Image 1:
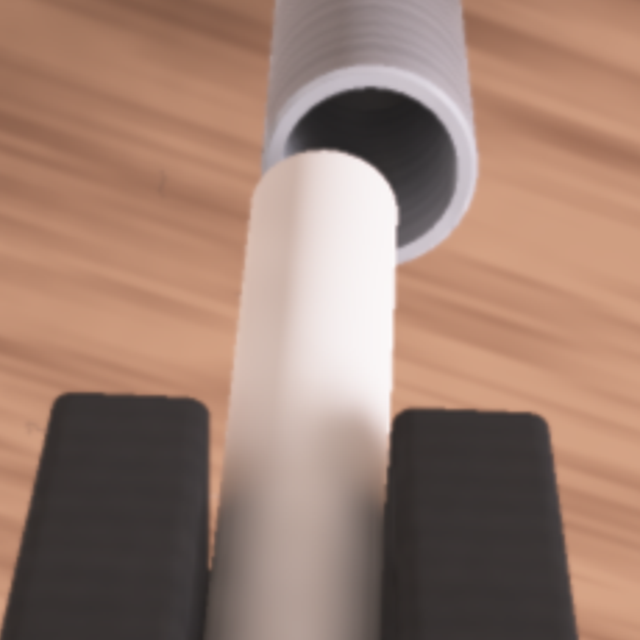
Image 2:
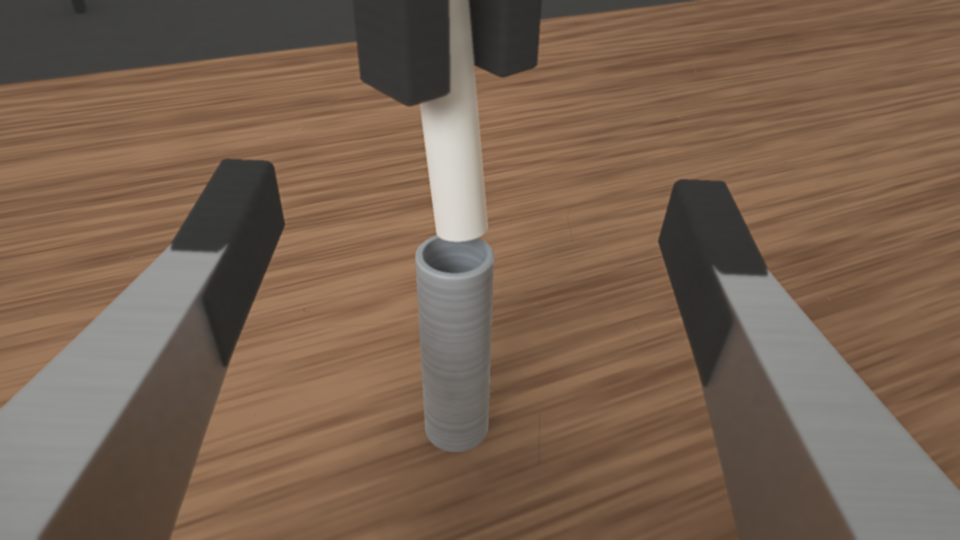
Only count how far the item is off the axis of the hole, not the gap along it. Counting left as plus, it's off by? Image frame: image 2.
-2 mm
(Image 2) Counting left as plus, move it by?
2 mm
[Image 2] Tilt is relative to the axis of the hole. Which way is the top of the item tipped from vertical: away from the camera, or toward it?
away
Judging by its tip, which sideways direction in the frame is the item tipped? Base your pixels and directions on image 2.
Right
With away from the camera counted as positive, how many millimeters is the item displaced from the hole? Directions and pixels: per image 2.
3 mm
